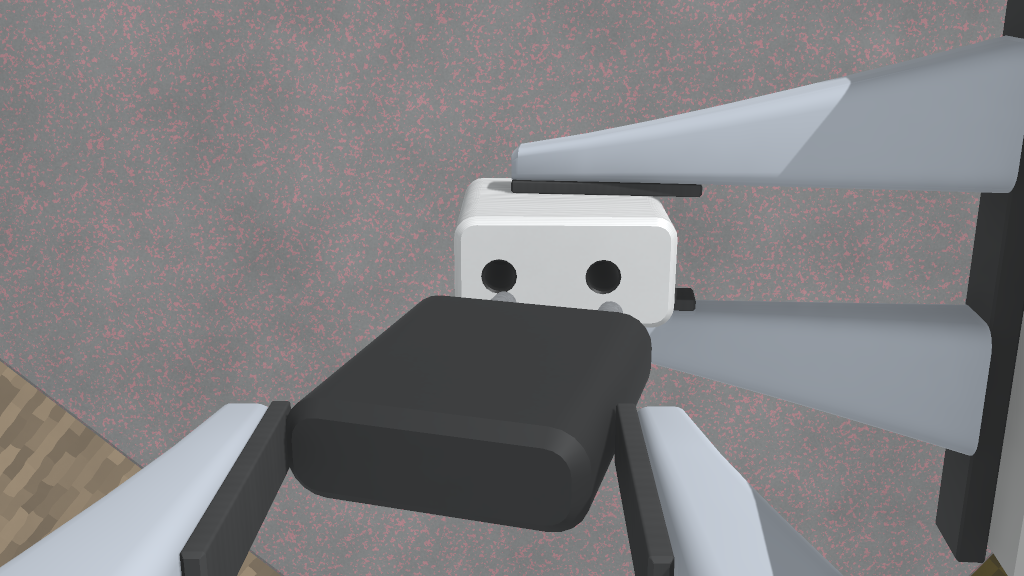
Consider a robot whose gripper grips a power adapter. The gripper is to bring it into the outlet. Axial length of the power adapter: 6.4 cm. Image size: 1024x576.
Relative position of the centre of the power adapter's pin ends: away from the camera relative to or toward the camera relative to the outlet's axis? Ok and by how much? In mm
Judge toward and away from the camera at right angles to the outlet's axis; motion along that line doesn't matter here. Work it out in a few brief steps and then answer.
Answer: Leading end at [557, 307], outlet at [551, 276]
Gap along the axis ≈ 9.4 mm
Pushed straight in, it lands at [556, 291]
Its miss has a component of 14.8 px away from the camera
Scale that way ≈ 5.23 px/mm
Offset = 14.8 / 5.23 = 2.8 mm
Answer: Away, 2.8 mm
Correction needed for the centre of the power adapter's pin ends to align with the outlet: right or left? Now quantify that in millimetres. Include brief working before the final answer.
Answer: Leading end at [557, 307], outlet at [551, 276]
Gap along the axis ≈ 9.4 mm
Pushed straight in, it lands at [556, 291]
Its miss has a component of 4.0 px right
Scale that way ≈ 5.48 px/mm
Offset = 4.0 / 5.48 = 0.7 mm
Answer: Left, 0.7 mm
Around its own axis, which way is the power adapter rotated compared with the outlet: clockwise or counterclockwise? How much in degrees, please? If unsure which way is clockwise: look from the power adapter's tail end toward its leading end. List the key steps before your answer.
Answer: Across its leading end, its midline runs from [494, 301] to [623, 313]
Matched to the outlet, that would run from [494, 301] to [623, 313]
So it's rolled about 0°
Answer: 0°
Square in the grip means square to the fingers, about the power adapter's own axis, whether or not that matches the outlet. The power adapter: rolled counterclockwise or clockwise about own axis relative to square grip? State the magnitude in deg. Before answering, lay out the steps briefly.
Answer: Across its leading end, its midline runs from [494, 301] to [623, 313]
Square in the fingers, that would run from [494, 301] to [623, 313]
So it's rolled about 0°
Answer: 0°
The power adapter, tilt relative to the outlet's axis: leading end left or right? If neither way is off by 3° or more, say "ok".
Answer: Right
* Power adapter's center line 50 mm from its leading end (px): [464, 423]
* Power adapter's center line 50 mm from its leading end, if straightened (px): [568, 429]
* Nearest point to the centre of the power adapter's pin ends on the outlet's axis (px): [552, 292]
